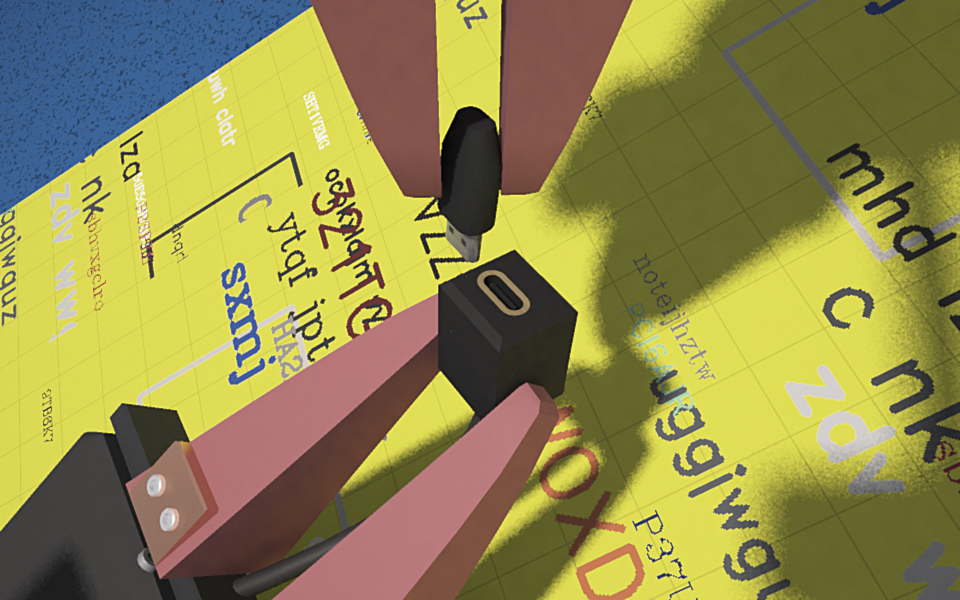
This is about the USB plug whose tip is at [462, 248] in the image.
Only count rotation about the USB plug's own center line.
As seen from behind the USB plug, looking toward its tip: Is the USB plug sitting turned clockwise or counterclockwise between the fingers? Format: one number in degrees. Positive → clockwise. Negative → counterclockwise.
-32

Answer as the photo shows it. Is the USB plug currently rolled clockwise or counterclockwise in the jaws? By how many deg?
32° counterclockwise
